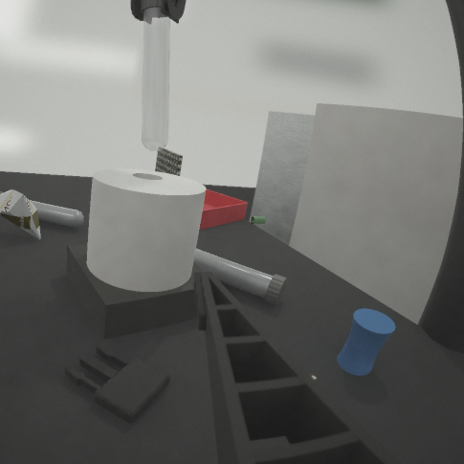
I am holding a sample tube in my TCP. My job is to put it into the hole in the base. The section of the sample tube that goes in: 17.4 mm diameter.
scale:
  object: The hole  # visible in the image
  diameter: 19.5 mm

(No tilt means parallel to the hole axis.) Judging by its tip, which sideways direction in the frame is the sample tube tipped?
Right

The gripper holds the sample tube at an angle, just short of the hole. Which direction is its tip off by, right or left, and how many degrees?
Right, 7 degrees

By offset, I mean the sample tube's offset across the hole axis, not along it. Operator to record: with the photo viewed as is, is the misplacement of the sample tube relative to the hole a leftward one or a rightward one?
Rightward

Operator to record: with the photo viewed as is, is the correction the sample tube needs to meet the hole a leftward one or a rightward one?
Leftward

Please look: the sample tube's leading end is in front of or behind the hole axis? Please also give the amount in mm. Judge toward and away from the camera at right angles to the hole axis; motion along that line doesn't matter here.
Can't tell exactly from this view: somewhere between 8.0 mm in front and 7.0 mm behind. A closer look or another angle would help.

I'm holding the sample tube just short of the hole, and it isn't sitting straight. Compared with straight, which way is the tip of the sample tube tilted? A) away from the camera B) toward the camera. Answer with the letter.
B

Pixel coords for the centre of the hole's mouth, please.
(147, 176)

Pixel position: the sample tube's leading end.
(154, 151)

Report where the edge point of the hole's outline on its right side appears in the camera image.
(163, 178)

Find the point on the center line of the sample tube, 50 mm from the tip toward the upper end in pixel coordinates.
(155, 73)

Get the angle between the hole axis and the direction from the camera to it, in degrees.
79°

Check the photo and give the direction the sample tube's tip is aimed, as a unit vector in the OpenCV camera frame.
[-0.01, 0.99, 0.13]

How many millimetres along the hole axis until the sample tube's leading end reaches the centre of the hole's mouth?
16.1 mm

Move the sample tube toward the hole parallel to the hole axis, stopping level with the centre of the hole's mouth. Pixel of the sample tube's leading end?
(151, 175)

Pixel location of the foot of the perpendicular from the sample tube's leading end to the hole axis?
(151, 151)
